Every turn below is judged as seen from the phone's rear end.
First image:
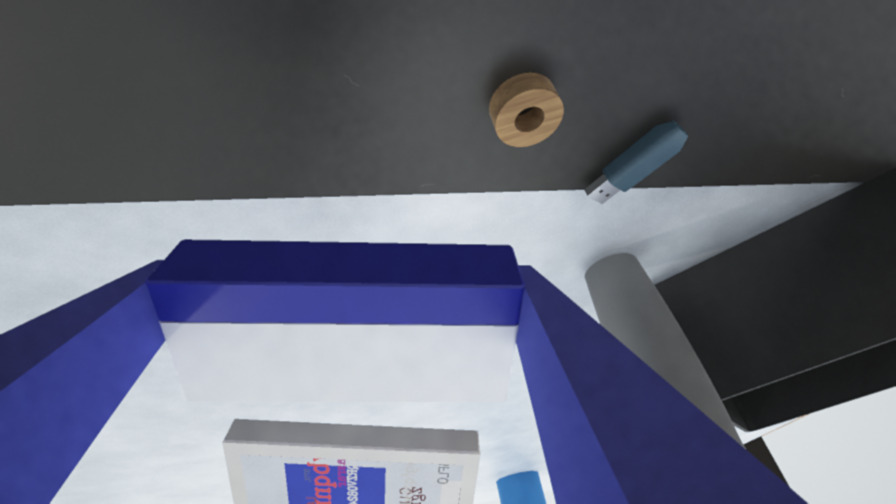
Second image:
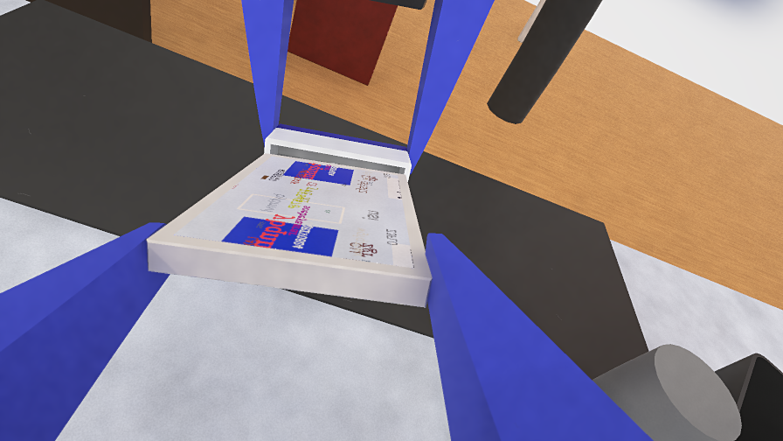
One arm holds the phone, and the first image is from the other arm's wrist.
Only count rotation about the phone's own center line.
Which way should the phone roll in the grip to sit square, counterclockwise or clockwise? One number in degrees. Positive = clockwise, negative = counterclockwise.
-6
